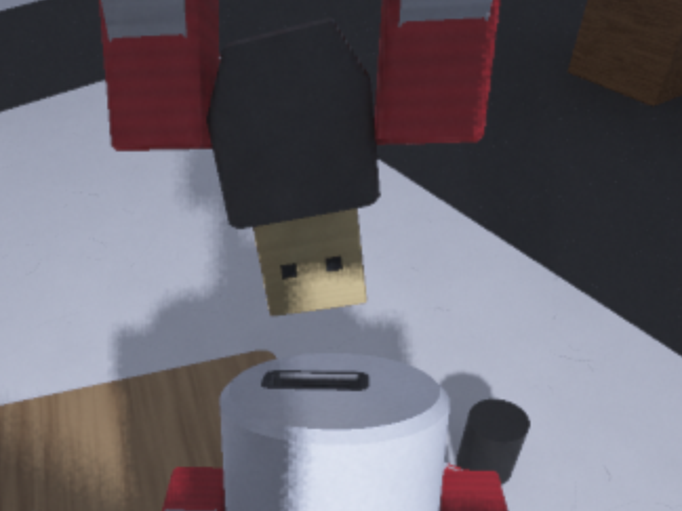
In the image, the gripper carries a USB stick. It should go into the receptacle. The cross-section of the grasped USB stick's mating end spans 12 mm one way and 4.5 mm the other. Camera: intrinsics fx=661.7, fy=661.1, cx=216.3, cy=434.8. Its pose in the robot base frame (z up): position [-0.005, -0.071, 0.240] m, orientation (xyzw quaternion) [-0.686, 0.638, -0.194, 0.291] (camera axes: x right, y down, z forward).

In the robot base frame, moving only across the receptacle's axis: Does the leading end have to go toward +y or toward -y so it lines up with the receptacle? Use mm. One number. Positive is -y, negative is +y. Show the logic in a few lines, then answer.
Move to the right ≈ -0.3 mm, along [0.01, -1.00, 0.00]
Move away from the viewer ≈ 5.5 mm, along [0.91, 0.01, -0.41]
y: -0.3 × -1.0 + 5.5 × 0.01 = 0.4 mm
Final answer: -0.4

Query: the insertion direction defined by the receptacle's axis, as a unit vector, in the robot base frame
[-0.41, -0.01, -0.91]

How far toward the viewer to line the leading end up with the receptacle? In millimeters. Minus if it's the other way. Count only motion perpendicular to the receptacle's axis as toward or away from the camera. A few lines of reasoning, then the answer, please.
Leading end at (318, 303), receptacle at (314, 380)
Gap along the axis ≈ 12.4 mm
Pushed straight in, it lands at (317, 394)
Its miss has a component of 14.7 px toward the viewer
Scale that way ≈ 2.67 px/mm
Offset = 14.7 / 2.67 = 5.5 mm
Final answer: -5.5

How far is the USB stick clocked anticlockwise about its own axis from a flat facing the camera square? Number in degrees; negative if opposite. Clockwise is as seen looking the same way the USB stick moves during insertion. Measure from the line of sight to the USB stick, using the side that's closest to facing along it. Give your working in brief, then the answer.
Across its leading end, its midline runs from (271, 310) to (366, 296)
Square to the camera, that would run from (271, 311) to (366, 294)
So it's rolled about 5° clockwise
Final answer: -5

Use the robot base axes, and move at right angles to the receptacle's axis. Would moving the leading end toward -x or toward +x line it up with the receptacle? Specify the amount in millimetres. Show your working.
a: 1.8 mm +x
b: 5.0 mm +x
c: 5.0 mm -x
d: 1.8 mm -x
Move to the right ≈ -0.3 mm, along [0.01, -1.00, 0.00]
Move away from the viewer ≈ 5.5 mm, along [0.91, 0.01, -0.41]
x: -0.3 × 0.01 + 5.5 × 0.91 = 5.0 mm
Final answer: b

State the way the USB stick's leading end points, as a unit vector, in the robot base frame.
[-0.23, -0.15, -0.96]

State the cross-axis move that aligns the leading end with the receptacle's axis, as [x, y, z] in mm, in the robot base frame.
[5.0, 0.4, -2.2]

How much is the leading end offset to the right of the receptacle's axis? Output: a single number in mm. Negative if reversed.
0.3

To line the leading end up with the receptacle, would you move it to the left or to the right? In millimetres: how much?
0.3 mm left

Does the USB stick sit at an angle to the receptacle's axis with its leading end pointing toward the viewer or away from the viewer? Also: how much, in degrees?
11° away

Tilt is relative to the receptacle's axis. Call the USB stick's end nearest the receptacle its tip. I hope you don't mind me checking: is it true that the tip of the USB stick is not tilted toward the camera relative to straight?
Yes

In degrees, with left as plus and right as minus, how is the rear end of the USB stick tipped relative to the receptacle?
+8°

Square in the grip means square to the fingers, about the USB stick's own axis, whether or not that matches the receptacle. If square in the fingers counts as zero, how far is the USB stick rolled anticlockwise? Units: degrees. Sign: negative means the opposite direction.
1
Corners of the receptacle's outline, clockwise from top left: (272, 373), (361, 374), (360, 388), (267, 385)
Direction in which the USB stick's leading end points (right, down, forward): [0.22, 0.80, 0.56]
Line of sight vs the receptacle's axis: 69°
